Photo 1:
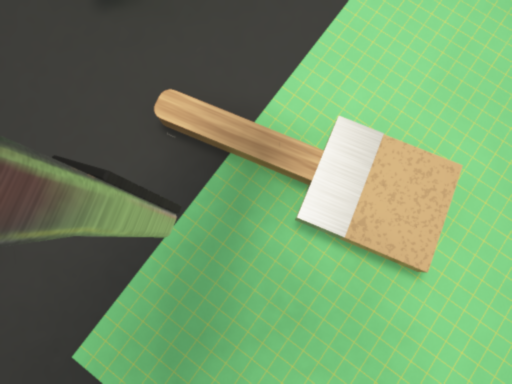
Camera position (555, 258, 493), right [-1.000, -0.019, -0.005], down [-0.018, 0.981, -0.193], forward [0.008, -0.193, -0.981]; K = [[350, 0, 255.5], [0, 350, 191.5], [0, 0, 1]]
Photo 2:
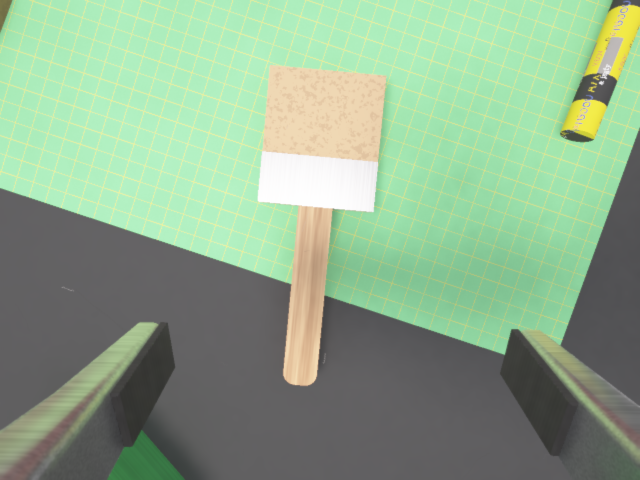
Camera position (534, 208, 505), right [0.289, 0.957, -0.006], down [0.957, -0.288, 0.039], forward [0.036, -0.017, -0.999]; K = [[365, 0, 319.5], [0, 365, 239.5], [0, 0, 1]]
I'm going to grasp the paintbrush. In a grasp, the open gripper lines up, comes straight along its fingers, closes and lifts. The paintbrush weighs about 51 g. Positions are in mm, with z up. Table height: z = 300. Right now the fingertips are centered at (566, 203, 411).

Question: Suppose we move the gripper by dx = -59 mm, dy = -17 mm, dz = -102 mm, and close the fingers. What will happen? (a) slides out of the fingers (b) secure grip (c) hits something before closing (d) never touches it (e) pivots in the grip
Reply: c
